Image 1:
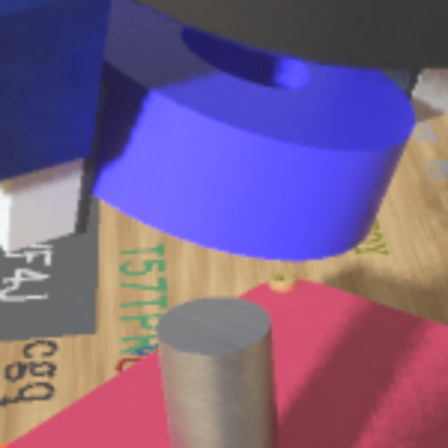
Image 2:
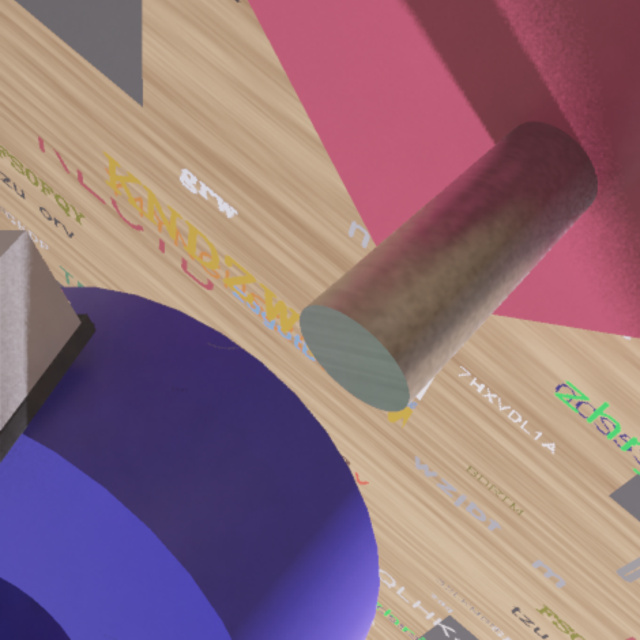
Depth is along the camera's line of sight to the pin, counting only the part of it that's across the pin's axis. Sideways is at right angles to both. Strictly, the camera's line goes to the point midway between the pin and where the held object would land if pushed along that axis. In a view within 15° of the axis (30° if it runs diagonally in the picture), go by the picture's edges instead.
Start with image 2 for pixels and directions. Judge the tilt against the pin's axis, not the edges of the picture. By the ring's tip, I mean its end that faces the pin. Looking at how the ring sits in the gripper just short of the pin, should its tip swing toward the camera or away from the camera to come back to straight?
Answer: Its tip should swing 22° toward the camera.
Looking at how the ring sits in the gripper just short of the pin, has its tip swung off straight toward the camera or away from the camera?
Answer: Its tip has swung 22° away from the camera.
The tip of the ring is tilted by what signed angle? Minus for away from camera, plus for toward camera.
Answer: -22°
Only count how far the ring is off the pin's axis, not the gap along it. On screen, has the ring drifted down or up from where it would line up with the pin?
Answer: Up
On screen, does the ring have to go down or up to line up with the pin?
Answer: Down
